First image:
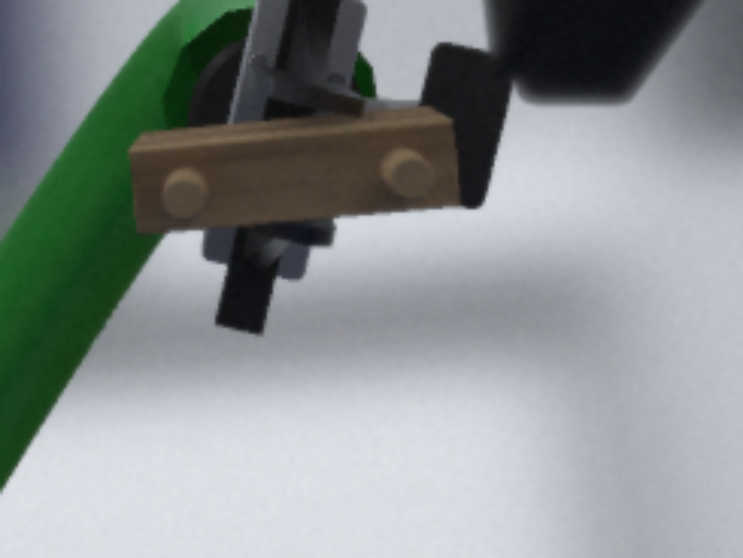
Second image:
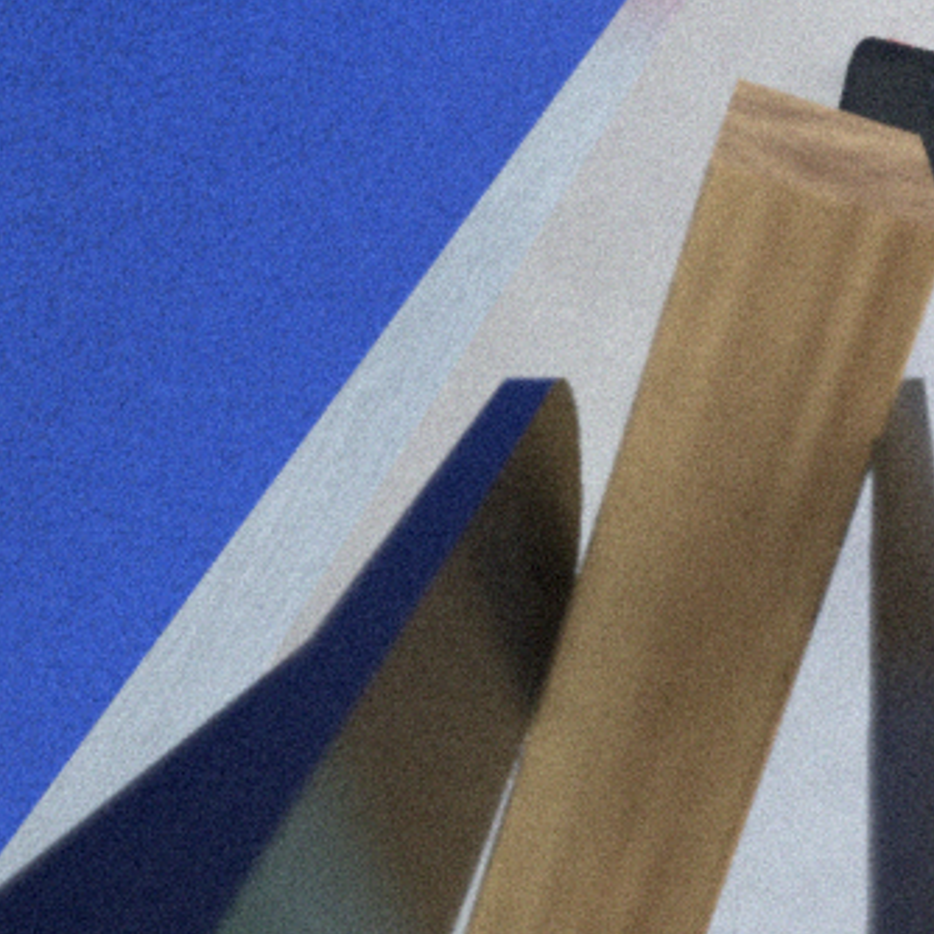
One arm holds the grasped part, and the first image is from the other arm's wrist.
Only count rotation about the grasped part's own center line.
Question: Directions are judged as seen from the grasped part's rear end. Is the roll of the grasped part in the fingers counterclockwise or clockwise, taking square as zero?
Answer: Clockwise
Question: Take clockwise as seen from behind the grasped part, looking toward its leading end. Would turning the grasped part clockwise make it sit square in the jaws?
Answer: No
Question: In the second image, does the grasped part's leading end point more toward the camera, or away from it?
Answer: Away
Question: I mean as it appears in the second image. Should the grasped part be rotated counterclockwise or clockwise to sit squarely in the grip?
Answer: Counterclockwise
